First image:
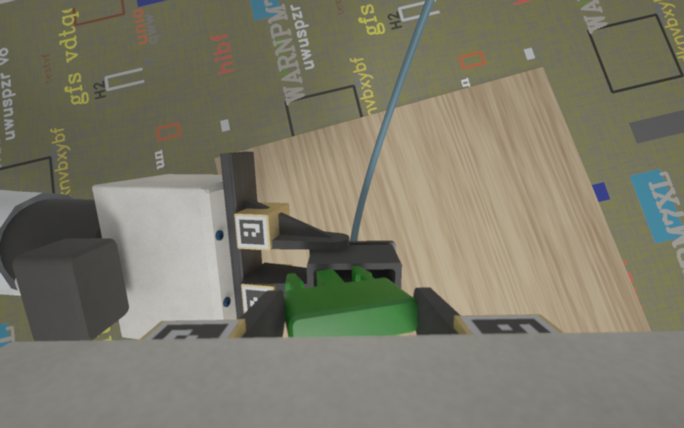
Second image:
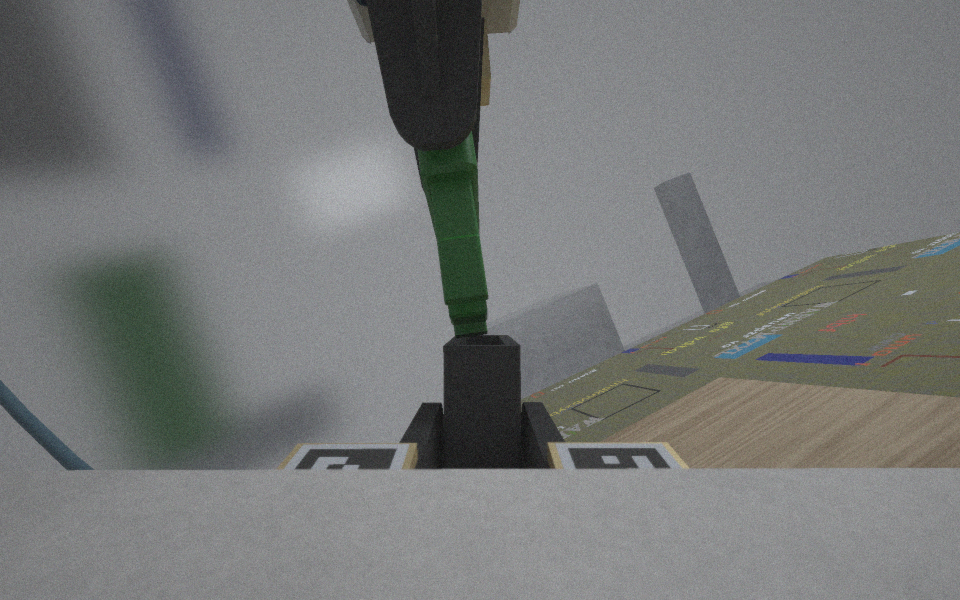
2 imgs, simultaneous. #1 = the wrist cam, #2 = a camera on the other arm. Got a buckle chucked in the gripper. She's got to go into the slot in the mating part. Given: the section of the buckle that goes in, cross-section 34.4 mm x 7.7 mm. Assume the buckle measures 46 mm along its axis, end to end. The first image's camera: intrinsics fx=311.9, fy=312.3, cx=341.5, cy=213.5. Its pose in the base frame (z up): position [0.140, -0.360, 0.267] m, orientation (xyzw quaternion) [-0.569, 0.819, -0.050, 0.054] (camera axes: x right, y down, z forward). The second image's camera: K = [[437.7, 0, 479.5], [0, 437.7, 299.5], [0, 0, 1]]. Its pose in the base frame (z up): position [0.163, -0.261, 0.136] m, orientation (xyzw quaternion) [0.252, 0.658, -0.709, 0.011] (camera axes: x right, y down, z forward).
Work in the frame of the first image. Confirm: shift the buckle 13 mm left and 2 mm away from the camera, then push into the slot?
No. That move goes the wrong way. Tilt the buckle's tail end 15° left and 9° away from the camera, pivoting on its leading end. Move the buckle 13 mm right and 2 mm away from the camera. Then guide it straight in.
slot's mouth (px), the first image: [354, 279]
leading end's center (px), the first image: [324, 278]
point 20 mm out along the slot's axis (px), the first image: [356, 302]
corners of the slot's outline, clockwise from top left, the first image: [313, 269], [395, 268], [395, 288], [313, 289]
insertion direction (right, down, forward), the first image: [0.00, -0.23, 0.97]
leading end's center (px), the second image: [469, 319]
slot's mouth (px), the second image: [481, 339]
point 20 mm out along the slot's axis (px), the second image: [481, 254]
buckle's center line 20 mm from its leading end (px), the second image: [457, 232]
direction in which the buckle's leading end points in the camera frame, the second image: [0.14, 0.95, -0.30]
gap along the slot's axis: 5 mm
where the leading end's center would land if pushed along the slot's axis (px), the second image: [469, 343]
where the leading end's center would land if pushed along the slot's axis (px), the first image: [325, 274]
